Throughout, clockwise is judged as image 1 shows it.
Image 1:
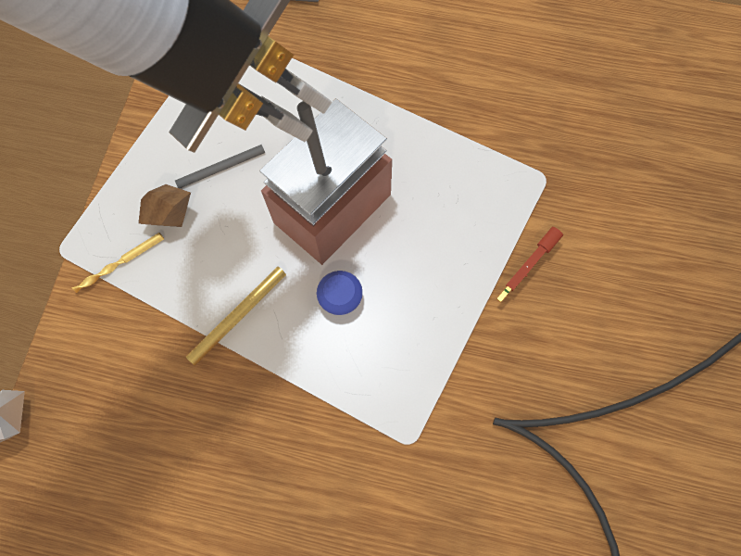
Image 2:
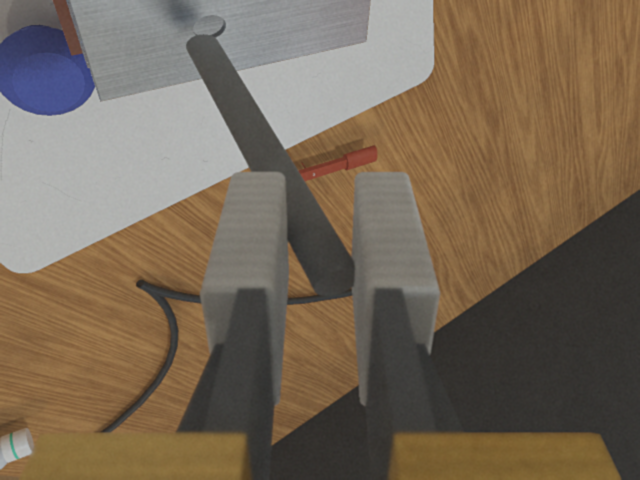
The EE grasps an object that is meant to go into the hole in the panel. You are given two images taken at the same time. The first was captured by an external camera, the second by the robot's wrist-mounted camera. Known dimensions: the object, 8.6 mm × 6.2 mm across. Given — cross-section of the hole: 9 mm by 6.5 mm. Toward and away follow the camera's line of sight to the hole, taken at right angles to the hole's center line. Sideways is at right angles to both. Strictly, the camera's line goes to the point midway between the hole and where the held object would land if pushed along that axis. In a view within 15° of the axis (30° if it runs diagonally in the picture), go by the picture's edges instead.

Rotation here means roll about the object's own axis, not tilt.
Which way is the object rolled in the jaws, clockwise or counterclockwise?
clockwise
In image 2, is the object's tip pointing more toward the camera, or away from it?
away
